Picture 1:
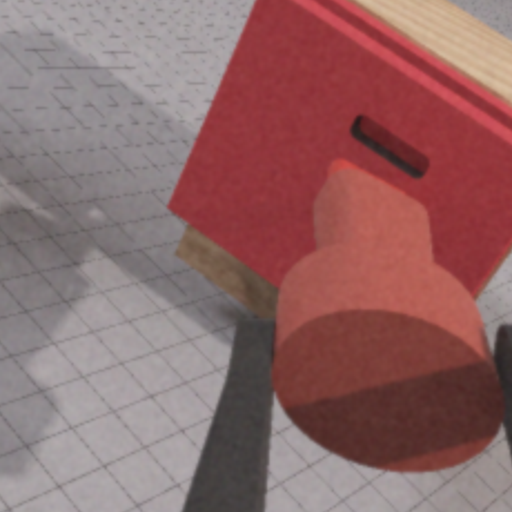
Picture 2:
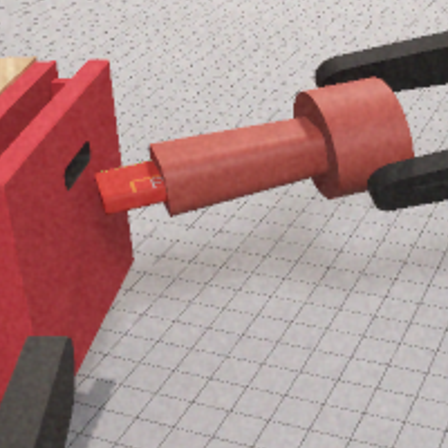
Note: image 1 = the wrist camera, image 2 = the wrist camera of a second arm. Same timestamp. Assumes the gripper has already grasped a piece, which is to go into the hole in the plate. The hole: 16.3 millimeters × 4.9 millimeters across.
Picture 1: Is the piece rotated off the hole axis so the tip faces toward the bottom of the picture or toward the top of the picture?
up

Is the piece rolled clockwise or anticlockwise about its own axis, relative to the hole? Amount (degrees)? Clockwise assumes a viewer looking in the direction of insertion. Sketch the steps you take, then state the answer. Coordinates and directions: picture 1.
Across its tip, its midline runs from (331, 165) to (402, 203)
Matched to the hole, that would run from (330, 167) to (403, 202)
So it's rolled about 3° clockwise
=> clockwise, 3°

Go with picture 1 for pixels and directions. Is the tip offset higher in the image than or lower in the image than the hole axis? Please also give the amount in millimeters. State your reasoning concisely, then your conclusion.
Tip at (367, 185), hole at (389, 146)
Gap along the axis ≈ 3.6 mm
Pushed straight in, it lands at (374, 180)
Its miss has a component of 34.8 px toward the bottom of the picture
Scale that way ≈ 5.39 px/mm
Offset = 34.8 / 5.39 = 6.5 mm
=> lower, 6.5 mm

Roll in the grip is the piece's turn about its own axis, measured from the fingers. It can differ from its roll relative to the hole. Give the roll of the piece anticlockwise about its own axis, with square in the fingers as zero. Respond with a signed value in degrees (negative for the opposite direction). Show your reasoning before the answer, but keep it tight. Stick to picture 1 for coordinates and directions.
Across its tip, its midline runs from (331, 165) to (402, 203)
Square in the fingers, that would run from (326, 184) to (409, 185)
So it's rolled about 28° clockwise
=> -28

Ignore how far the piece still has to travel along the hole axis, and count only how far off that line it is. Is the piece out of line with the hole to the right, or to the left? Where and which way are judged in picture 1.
left

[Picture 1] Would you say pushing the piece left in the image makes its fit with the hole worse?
Yes

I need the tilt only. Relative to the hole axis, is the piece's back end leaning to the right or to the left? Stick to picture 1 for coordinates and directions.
right
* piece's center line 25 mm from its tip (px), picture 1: (374, 249)
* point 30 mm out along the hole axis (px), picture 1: (321, 188)
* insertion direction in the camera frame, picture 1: [0.42, -0.37, 0.83]
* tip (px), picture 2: (100, 194)
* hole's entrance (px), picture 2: (77, 165)
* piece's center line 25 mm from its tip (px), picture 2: (217, 166)
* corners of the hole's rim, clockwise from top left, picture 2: (88, 137), (91, 159), (66, 194), (63, 171)
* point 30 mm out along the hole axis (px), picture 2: (223, 166)
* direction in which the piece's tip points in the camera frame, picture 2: [-0.96, 0.24, -0.13]
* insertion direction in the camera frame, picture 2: [-0.98, -0.05, 0.19]
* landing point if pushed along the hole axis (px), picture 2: (83, 193)

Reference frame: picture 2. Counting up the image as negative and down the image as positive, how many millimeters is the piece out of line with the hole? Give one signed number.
+5.9 mm
